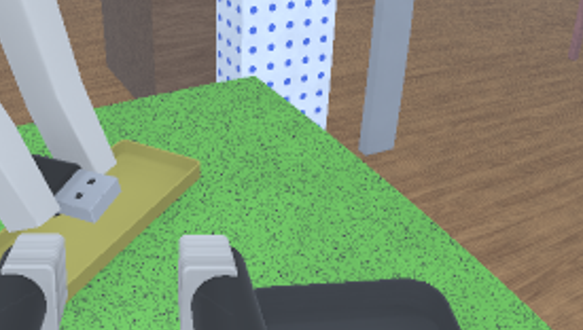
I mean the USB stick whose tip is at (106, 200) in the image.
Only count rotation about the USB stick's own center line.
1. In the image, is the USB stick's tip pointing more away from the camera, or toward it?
toward
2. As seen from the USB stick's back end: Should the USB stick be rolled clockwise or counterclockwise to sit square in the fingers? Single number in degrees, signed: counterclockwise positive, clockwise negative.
11
